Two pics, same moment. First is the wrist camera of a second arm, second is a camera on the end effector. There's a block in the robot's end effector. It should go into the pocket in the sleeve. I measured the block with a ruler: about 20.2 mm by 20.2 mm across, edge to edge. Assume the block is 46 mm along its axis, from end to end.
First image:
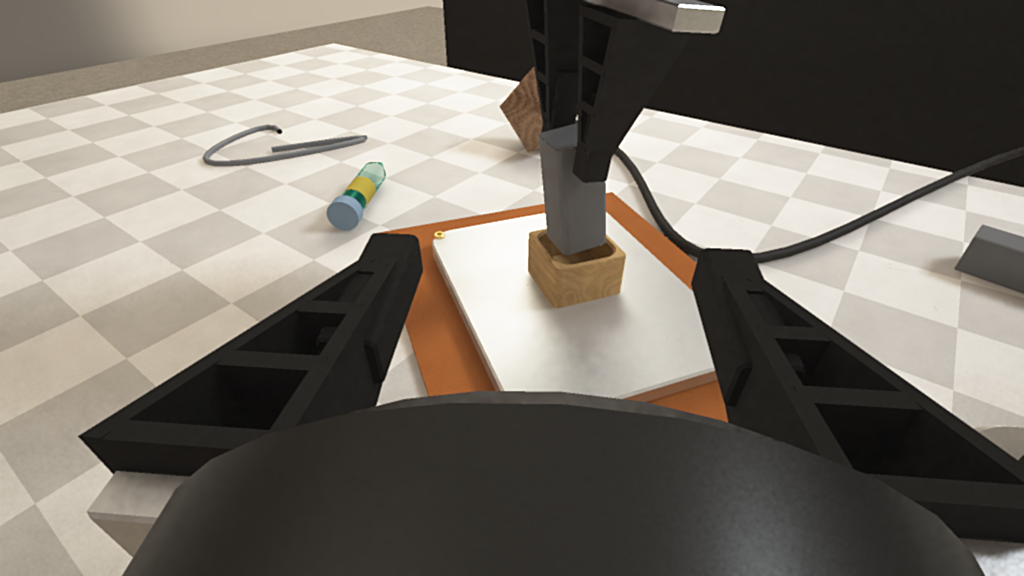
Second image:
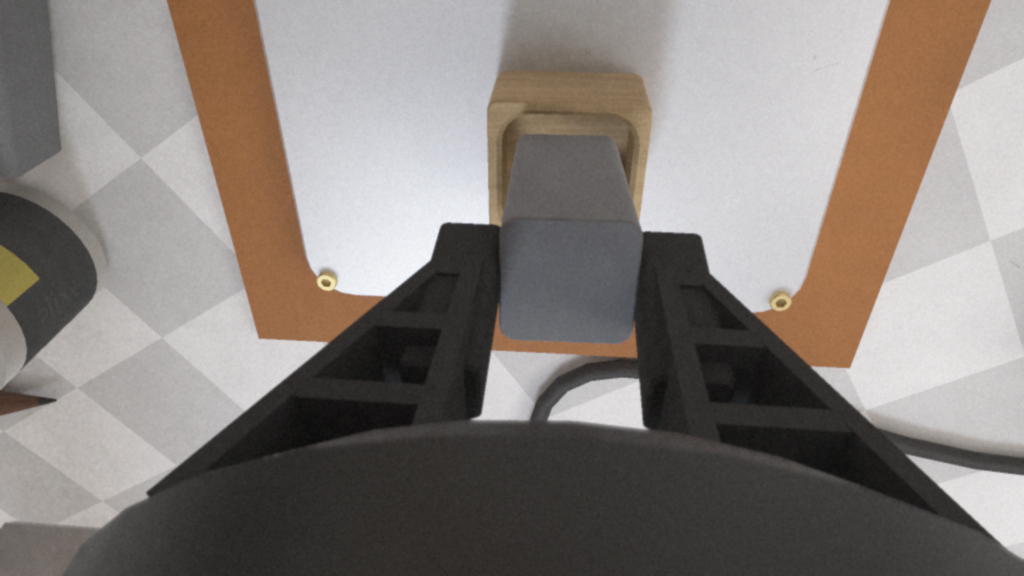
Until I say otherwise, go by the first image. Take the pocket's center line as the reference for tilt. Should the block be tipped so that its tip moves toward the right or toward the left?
Its tip should move toward the left.
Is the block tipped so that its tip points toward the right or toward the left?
Its tip points toward the right.
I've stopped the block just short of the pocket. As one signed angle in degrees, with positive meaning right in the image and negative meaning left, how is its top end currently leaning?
-7°
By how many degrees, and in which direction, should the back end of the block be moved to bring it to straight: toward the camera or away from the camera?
3°, away from the camera
